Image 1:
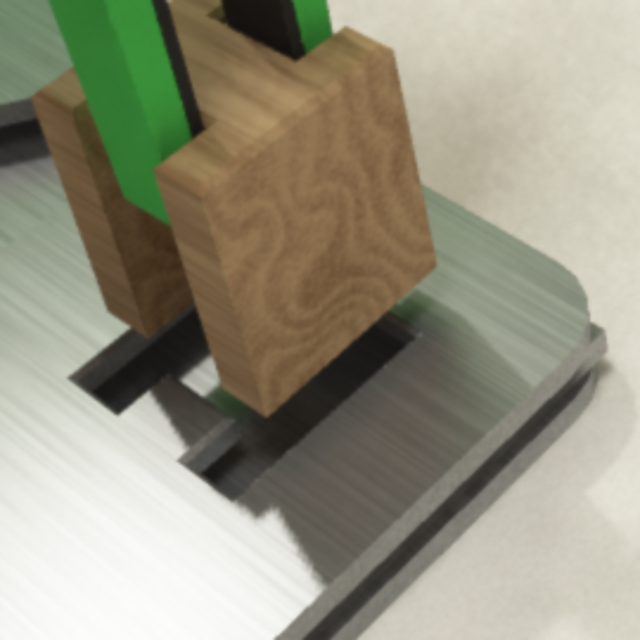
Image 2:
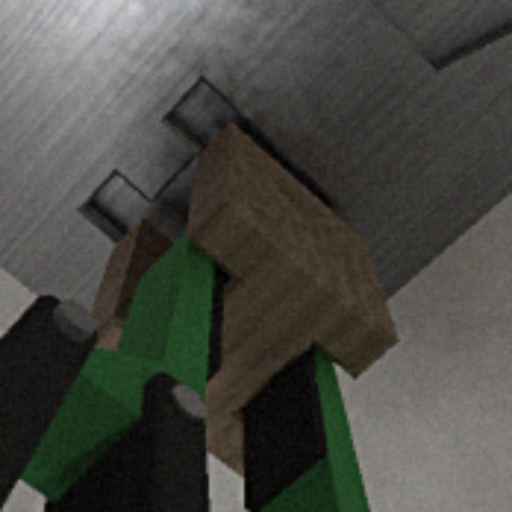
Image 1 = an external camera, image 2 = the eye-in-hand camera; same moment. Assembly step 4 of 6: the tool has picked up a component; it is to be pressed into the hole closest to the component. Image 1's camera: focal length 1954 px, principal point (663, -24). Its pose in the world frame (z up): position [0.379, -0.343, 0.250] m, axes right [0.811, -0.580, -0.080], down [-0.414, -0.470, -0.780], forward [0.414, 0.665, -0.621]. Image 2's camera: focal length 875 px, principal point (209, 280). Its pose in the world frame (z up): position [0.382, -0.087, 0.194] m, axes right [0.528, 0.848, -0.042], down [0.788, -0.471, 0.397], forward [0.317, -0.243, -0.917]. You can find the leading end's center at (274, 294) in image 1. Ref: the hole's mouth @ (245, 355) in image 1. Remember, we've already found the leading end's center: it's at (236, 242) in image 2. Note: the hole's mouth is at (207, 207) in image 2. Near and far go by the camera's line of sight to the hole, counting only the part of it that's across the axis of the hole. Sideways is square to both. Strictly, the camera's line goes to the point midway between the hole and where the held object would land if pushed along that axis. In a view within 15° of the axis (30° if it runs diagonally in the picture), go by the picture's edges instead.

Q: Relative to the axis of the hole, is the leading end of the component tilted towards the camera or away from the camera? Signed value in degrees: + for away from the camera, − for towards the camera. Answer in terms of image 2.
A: -1
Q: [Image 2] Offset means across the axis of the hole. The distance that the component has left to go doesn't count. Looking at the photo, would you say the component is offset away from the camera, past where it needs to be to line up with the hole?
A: Yes
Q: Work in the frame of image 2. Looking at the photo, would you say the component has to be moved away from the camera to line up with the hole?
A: No
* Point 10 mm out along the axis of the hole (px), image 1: (231, 312)
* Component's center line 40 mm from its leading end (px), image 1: (222, 106)
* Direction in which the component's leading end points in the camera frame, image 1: [0.07, 0.79, 0.61]
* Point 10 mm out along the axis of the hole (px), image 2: (205, 223)
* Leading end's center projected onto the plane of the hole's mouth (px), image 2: (237, 231)
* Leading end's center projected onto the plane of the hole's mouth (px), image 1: (282, 320)
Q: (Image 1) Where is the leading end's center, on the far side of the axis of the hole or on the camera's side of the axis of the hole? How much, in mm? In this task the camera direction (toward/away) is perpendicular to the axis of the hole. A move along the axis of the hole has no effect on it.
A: Far side, 4.5 mm
